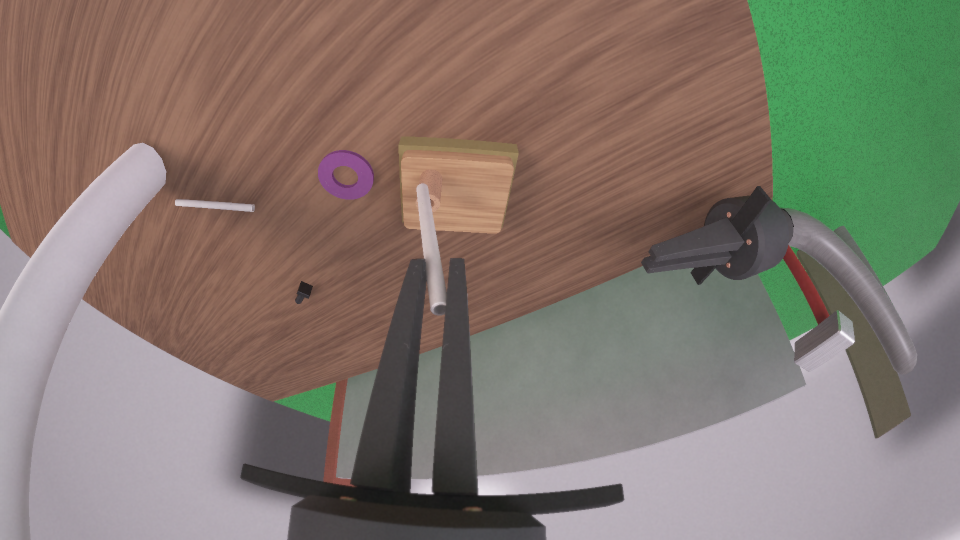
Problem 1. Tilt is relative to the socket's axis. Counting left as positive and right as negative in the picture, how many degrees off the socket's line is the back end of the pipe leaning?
-7°
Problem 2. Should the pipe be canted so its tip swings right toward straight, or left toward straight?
Right
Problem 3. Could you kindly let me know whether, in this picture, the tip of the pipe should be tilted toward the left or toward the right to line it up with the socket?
The tip should be tilted toward the right.
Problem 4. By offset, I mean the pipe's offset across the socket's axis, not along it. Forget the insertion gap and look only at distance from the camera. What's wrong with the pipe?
Too close to the camera.
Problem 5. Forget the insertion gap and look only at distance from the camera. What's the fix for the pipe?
Move it away from the camera.
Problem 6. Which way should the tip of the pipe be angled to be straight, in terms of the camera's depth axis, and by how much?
Toward the camera, 13°
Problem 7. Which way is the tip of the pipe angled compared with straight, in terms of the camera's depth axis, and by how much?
Away from the camera, 13°
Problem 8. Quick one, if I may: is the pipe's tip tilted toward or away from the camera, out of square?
Away
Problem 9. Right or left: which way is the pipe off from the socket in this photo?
It's off to the left.
